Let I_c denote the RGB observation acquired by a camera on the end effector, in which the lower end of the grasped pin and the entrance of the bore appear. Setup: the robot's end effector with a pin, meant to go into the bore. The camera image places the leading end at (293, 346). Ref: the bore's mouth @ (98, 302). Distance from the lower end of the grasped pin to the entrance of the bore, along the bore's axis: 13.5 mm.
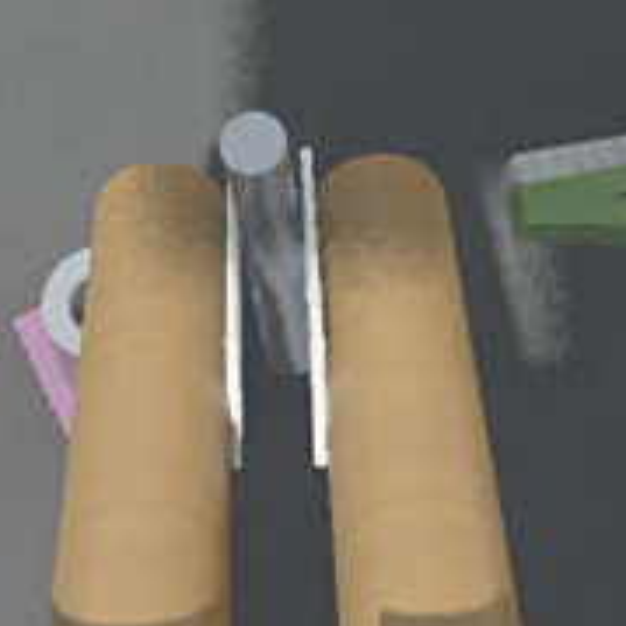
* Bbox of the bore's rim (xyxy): [69, 273, 127, 331]
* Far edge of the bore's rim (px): (95, 273)
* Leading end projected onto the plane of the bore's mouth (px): (294, 395)
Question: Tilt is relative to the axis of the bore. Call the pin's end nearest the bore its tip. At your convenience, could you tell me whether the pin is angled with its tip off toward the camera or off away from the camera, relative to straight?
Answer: Toward
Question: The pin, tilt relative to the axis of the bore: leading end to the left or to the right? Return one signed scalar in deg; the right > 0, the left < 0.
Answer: 3
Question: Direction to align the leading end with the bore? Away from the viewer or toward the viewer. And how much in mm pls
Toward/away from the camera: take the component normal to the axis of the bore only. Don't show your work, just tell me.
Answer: 11 mm away
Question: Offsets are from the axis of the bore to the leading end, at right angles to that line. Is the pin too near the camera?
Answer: Yes
